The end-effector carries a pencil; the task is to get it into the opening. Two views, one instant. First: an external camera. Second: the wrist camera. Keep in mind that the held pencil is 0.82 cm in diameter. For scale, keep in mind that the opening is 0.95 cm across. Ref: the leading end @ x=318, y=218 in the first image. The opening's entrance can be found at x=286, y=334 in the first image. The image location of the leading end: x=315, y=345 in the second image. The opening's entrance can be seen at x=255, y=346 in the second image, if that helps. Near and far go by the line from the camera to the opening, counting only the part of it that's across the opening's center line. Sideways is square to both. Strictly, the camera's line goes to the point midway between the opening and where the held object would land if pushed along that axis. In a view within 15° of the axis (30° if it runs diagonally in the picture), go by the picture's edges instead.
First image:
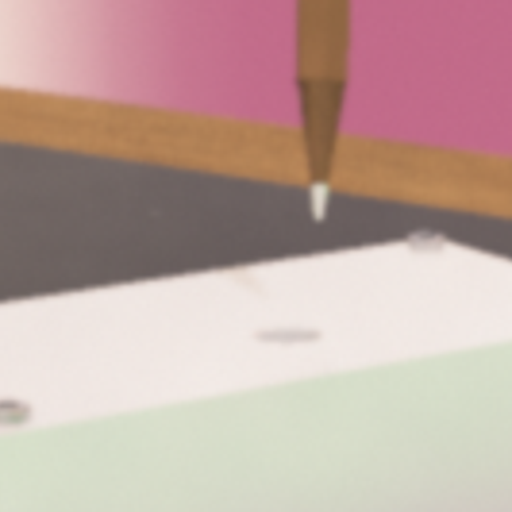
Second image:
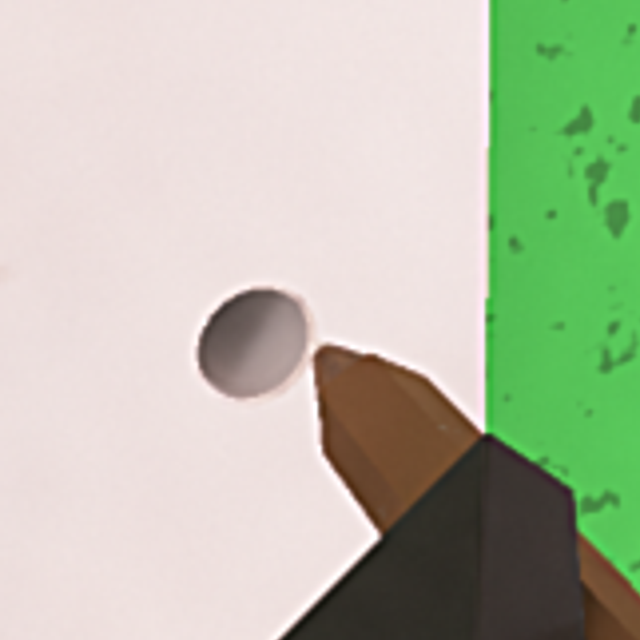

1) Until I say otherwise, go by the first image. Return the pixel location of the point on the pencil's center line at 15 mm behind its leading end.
x=321, y=111
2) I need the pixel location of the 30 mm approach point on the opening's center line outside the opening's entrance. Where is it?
x=283, y=120
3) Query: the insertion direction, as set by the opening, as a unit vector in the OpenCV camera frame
[-0.02, 0.92, 0.40]
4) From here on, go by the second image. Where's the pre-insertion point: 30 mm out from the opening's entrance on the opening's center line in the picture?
x=429, y=515
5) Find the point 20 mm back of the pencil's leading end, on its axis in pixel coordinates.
x=377, y=418
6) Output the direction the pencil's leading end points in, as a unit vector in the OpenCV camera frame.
[-0.28, -0.14, 0.95]
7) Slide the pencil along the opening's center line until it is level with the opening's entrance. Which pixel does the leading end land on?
x=233, y=269
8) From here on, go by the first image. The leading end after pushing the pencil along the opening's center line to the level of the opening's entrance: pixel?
x=319, y=324
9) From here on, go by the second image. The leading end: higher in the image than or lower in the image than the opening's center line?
Higher
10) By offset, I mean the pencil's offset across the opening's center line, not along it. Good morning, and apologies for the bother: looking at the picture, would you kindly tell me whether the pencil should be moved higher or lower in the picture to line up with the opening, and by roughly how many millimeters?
Lower, by 3 mm
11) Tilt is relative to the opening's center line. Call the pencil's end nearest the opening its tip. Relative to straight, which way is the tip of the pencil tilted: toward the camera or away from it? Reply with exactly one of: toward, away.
away
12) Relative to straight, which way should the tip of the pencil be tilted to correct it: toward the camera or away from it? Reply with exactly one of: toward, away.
toward
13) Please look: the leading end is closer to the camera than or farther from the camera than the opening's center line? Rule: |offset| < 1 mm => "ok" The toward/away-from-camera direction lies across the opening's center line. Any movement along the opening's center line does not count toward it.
Closer
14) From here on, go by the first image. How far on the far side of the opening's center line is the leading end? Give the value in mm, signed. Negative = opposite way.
5
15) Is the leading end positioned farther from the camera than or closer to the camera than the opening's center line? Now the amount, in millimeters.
5 mm farther
